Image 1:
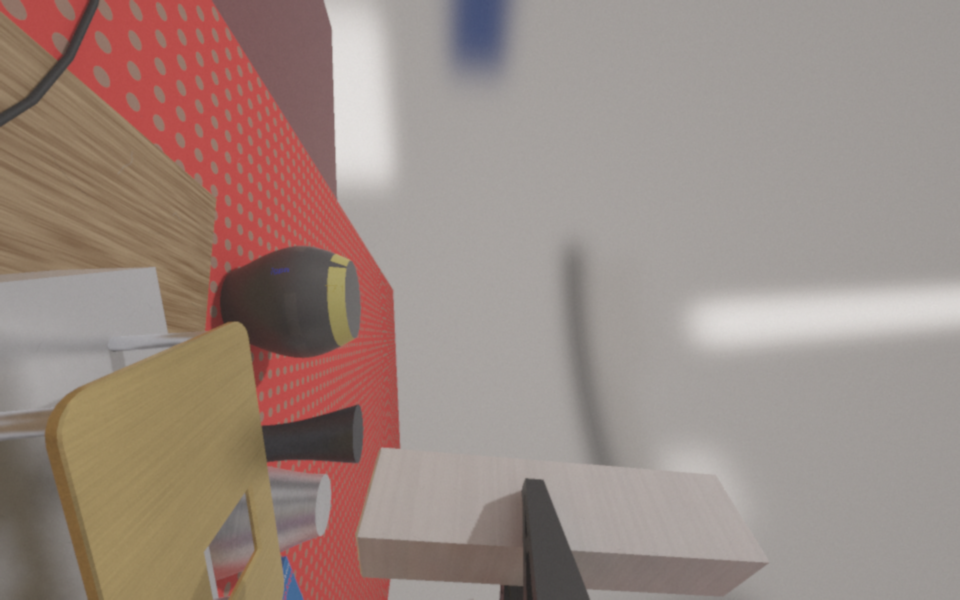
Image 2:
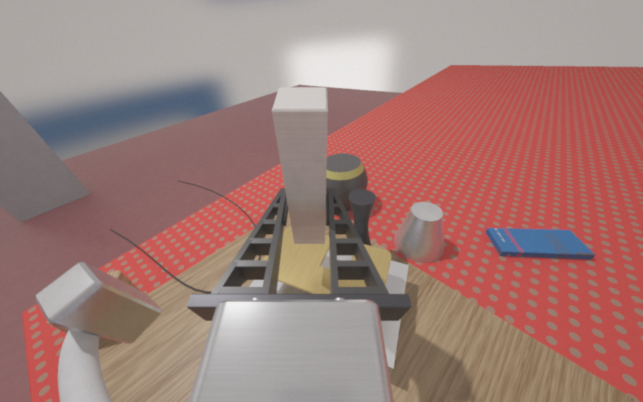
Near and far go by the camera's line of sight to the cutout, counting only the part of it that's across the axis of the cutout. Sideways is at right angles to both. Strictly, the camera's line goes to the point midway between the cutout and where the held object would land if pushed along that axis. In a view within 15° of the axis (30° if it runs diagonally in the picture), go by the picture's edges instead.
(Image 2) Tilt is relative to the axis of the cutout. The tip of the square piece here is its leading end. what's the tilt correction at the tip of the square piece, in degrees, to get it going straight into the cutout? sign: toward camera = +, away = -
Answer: +10°
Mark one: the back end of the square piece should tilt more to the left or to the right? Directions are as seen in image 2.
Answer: left
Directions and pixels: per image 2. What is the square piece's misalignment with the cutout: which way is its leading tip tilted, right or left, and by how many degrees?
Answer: Left, 4 degrees
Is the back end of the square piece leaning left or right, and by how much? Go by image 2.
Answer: Right, 4°
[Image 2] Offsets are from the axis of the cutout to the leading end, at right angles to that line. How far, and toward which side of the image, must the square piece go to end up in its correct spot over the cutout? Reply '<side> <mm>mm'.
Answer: right 22.0mm
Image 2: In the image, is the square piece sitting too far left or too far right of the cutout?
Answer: Left
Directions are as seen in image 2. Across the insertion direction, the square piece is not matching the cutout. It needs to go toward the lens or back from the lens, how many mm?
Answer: Back from the lens, 3.0 mm.
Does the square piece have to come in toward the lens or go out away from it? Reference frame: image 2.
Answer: out
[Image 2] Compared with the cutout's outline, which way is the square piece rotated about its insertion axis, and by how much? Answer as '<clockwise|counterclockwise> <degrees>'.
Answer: counterclockwise 23
